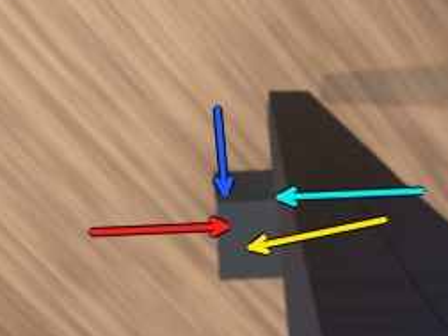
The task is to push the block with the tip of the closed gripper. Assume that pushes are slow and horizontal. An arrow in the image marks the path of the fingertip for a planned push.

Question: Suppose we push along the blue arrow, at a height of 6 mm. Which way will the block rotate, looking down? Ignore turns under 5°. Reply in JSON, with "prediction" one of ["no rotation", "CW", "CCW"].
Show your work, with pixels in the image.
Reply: The push goes from (217, 109) to (224, 193).
In the image, it goes mostly down.
The center of mass is at (254, 222). Projected to the push's height, it's at (253, 216).
The push's line passes left of the center of mass.
Pushing down, left of the center of mass, turns it counterclockwise.
Answer: {"prediction": "CCW"}
